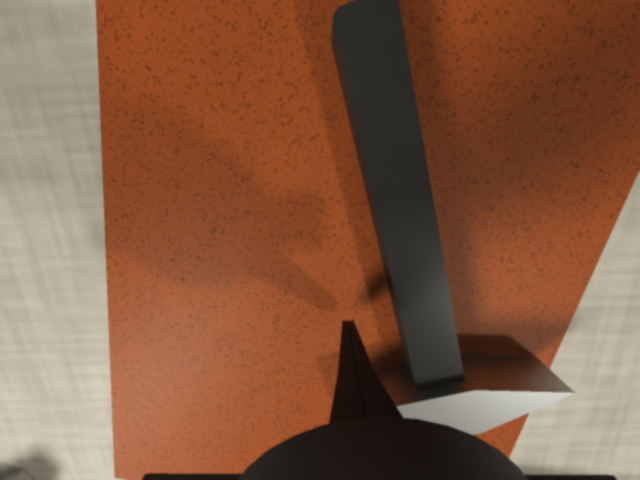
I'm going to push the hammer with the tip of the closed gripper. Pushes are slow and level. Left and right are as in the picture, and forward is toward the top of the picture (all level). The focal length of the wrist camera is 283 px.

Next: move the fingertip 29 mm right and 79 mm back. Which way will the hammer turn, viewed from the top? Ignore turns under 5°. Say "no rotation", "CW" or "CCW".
CCW
